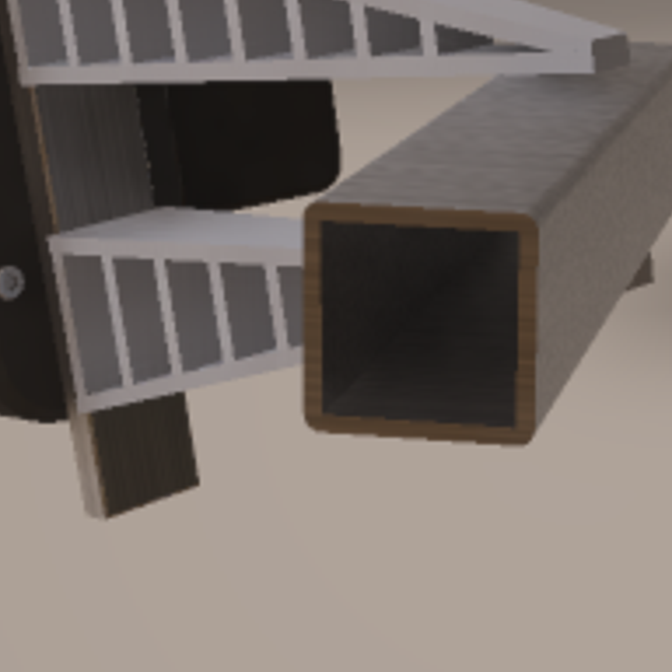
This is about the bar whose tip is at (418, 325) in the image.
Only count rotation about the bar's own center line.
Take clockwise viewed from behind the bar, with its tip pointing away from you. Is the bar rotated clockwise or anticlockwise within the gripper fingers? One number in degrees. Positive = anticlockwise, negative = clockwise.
8.0
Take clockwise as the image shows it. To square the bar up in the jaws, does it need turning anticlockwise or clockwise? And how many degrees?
Anticlockwise, 8.0°
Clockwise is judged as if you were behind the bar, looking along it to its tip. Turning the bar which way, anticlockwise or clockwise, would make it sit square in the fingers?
Clockwise
